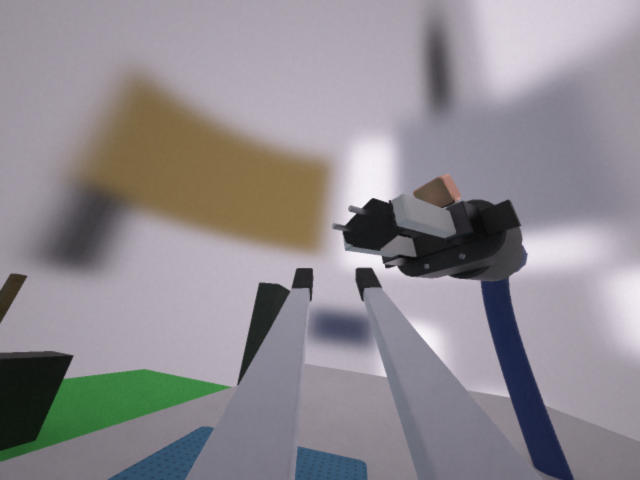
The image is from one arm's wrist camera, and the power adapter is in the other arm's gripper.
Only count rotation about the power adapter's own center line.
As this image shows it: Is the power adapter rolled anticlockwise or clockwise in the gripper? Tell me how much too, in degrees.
15 deg anticlockwise
